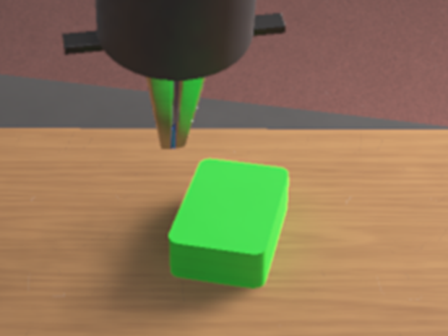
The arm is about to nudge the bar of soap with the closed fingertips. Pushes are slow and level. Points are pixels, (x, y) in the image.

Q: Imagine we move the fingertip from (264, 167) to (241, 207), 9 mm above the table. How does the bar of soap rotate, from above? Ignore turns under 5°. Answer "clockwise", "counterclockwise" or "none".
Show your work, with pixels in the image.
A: In the image, it goes mostly down.
The center of mass is at (230, 220). Projected to the push's height, it's at (230, 225).
The push's line passes through the center of mass.
Pushing down, through the center of mass, slides it with almost no turn.
Answer: none
